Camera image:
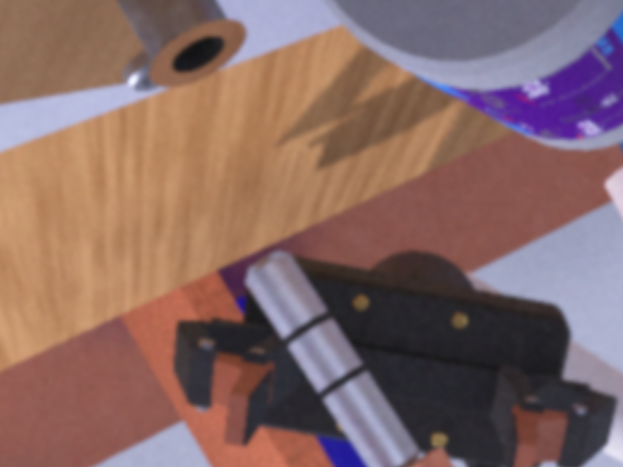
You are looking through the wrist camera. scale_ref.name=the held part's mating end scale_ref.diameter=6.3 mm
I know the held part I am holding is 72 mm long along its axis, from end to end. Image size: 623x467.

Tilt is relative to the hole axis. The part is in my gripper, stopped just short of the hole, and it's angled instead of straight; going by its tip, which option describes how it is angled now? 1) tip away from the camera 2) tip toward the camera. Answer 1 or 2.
2
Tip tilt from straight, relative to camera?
5° toward the camera.
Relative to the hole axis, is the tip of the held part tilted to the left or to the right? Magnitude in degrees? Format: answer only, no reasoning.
3 deg left
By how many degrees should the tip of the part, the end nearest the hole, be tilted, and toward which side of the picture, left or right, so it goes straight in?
3° to the right
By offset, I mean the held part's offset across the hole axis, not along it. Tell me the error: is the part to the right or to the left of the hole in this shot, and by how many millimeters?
To the left, 6 millimeters
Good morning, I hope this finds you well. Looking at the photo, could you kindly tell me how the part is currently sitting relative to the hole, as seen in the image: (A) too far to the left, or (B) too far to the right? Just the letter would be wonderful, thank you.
A
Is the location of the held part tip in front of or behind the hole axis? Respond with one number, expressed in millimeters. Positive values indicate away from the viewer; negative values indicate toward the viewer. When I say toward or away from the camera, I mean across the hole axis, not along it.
-1
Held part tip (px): (263, 261)
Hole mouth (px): (198, 54)
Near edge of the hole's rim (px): (191, 42)
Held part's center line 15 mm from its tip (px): (333, 368)
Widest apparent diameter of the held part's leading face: 37 px
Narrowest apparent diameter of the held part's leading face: 7 px
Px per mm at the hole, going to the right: 8.4
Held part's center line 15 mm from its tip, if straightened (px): (328, 370)
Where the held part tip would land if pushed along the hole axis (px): (153, 76)
